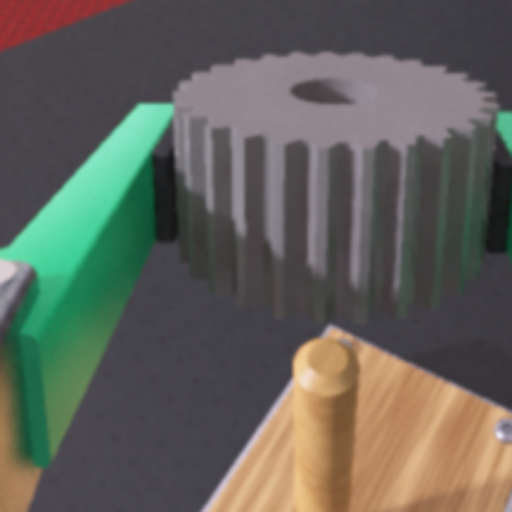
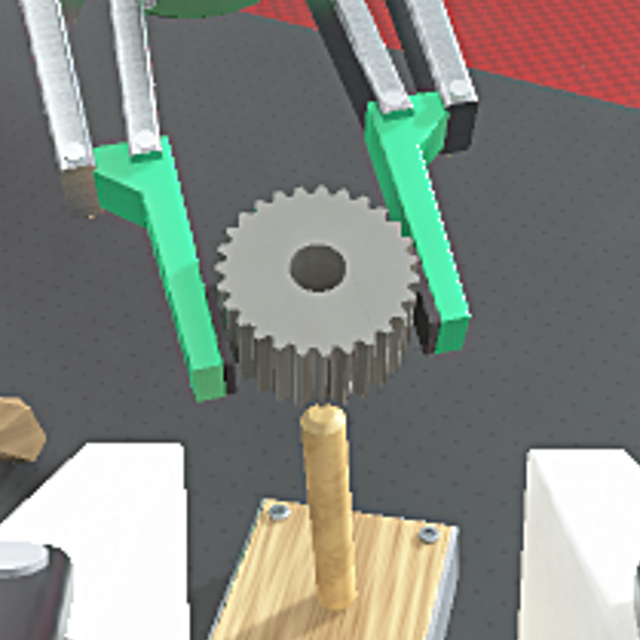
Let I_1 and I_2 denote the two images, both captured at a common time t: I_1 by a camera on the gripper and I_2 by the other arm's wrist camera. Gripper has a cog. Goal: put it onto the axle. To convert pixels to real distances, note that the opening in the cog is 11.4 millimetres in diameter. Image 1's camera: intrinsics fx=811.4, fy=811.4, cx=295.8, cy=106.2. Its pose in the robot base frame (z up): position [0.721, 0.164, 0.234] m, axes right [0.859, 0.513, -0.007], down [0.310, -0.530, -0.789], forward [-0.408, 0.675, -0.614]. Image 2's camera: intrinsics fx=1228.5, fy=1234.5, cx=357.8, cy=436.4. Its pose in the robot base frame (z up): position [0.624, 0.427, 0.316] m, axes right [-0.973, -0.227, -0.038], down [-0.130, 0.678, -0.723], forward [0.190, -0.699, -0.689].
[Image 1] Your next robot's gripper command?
Swing the cog's top 20 degrees toward the camera, pivoting on its lower end. Then slide it straight on.
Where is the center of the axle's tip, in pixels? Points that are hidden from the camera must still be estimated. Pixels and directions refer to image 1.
(327, 358)
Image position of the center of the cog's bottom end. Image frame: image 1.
(330, 239)
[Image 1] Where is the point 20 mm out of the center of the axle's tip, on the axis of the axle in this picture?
(329, 271)
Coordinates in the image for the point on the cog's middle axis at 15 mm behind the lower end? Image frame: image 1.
(333, 134)
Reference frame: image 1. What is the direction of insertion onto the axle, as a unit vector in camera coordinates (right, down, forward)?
[0.01, 0.79, 0.61]
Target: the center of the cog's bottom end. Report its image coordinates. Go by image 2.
(315, 324)
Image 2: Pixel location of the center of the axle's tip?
(322, 413)
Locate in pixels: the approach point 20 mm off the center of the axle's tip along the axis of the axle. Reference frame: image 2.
(317, 344)
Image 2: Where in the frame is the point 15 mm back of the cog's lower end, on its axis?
(317, 284)
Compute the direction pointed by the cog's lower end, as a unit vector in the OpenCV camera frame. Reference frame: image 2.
[-0.05, 0.46, 0.89]
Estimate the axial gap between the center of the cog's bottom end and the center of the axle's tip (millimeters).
26
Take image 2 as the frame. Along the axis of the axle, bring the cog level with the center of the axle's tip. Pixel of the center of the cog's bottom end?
(322, 414)
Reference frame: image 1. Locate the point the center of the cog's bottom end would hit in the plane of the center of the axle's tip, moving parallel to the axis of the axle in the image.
(327, 355)
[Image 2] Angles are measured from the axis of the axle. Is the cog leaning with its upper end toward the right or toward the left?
Its upper end is leaning toward the right.
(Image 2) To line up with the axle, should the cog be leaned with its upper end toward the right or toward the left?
Its upper end should be leaned toward the left.
